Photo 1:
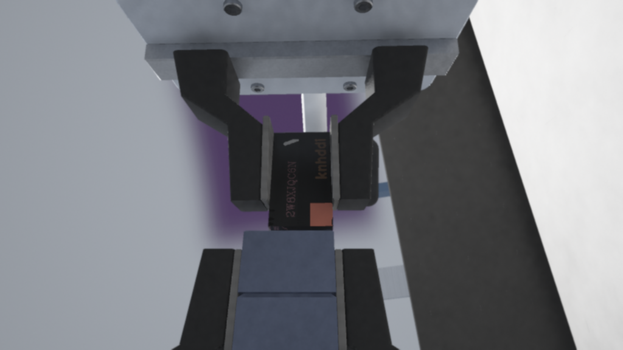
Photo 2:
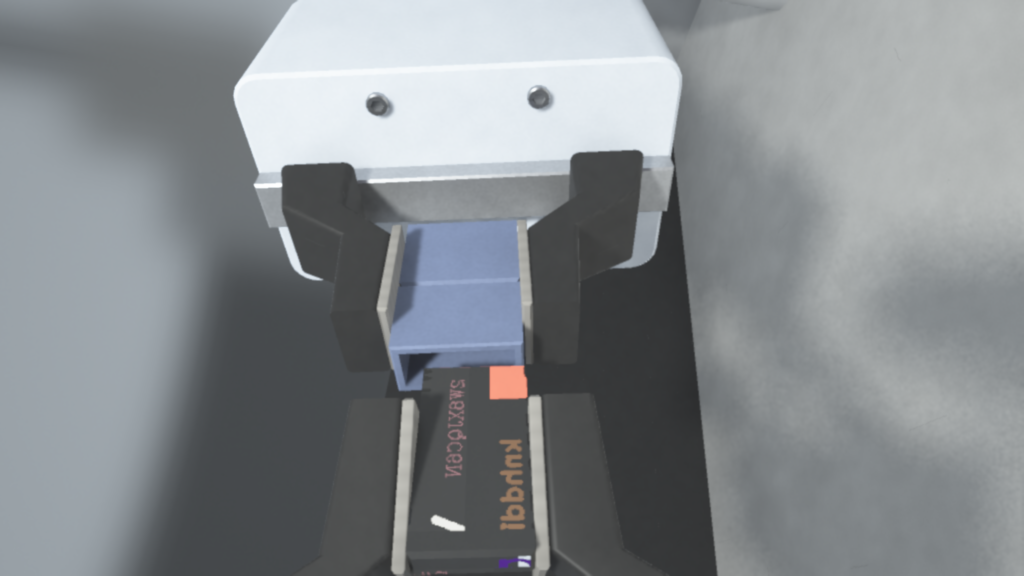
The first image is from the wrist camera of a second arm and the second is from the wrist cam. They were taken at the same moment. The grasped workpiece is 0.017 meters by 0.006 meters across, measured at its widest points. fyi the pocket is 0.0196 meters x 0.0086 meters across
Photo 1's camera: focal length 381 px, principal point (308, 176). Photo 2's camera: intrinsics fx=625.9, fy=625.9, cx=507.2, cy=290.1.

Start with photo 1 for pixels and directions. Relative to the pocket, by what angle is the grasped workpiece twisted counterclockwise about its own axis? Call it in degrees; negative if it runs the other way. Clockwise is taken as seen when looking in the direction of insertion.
-1
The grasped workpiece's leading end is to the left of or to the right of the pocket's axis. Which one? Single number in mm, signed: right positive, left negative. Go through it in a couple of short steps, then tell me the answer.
Tip at (300, 233), pocket at (289, 239)
Gap along the axis ≈ 1.6 mm
Pushed straight in, it lands at (300, 238)
Its miss has a component of 11.1 px right
Scale that way ≈ 3.8 px/mm
Offset = 11.1 / 3.8 = 2.9 mm
Final answer: +2.9
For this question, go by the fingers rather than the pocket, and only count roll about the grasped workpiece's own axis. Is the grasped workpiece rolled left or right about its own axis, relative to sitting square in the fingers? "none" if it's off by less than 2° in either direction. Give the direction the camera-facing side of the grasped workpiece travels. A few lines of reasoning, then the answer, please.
Across its tip, its midline runs from (271, 233) to (330, 233)
Square in the fingers, that would run from (271, 233) to (330, 233)
So it's rolled about 0°
Final answer: none
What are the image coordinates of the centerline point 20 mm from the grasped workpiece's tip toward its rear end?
(301, 170)
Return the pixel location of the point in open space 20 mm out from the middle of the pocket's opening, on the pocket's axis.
(291, 175)
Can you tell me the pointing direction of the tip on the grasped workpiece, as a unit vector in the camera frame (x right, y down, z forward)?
[0.00, 0.84, -0.54]
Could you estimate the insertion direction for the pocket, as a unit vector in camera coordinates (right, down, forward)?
[0.00, 0.84, -0.54]
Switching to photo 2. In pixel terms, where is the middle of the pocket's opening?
(458, 368)
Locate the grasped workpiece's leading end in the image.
(475, 375)
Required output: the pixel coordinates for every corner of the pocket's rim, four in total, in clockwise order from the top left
(398, 354), (514, 349), (516, 382), (405, 386)
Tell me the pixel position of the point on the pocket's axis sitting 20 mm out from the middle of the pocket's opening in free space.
(453, 471)
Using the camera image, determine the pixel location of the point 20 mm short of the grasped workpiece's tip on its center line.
(473, 480)
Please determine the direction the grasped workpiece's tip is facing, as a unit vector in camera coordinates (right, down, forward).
[-0.02, -0.67, 0.74]
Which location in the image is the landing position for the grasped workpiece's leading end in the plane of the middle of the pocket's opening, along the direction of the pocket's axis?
(475, 368)
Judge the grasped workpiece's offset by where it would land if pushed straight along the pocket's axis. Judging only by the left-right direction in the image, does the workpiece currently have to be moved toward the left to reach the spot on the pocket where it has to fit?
Yes
